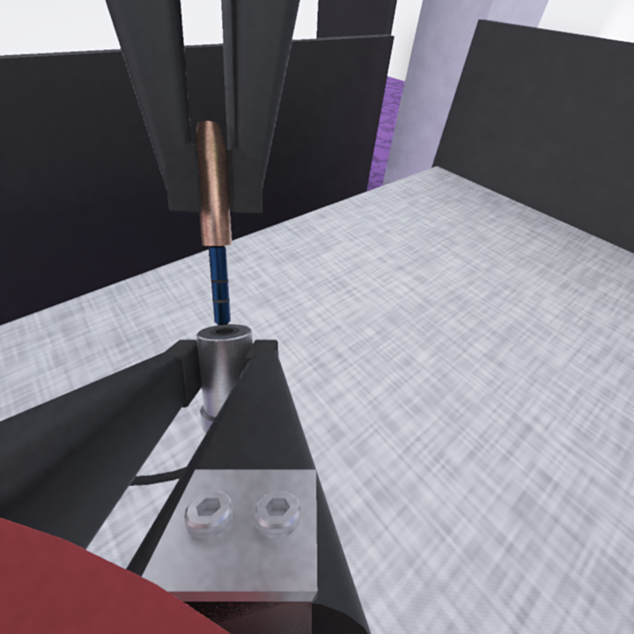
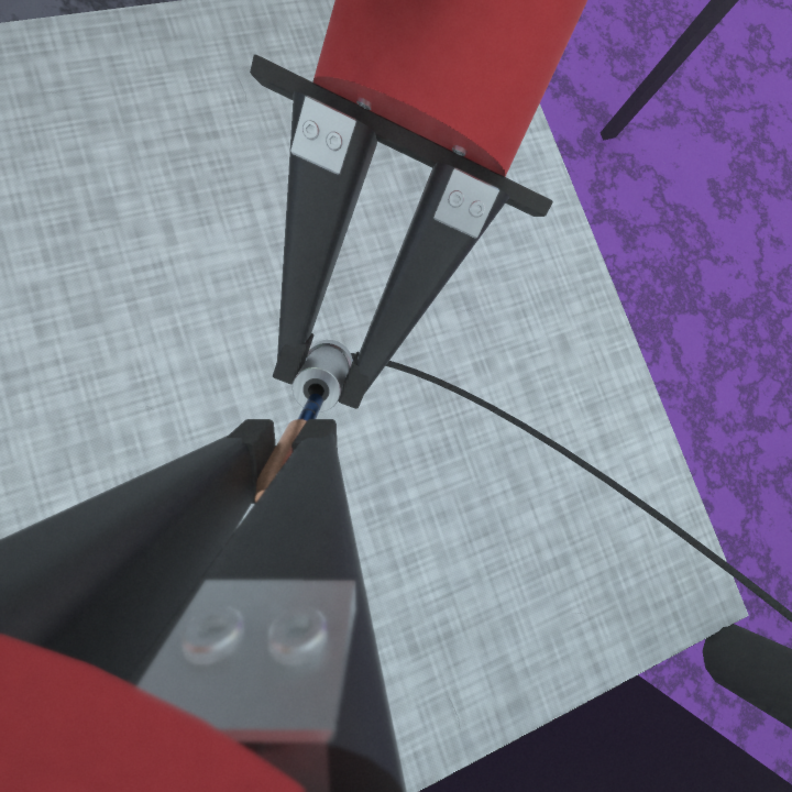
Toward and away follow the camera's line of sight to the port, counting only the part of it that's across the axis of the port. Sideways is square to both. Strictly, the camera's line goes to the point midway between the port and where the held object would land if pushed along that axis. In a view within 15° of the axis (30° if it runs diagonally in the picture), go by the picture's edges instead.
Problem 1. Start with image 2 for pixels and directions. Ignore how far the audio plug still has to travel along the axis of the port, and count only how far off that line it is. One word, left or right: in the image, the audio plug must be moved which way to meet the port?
left

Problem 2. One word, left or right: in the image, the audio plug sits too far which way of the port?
right

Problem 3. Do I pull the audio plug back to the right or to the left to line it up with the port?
left

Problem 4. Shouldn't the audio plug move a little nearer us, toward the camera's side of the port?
Yes

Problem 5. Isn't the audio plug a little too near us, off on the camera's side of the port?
No

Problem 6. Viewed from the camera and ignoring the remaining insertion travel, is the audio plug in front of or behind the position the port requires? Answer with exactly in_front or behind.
behind
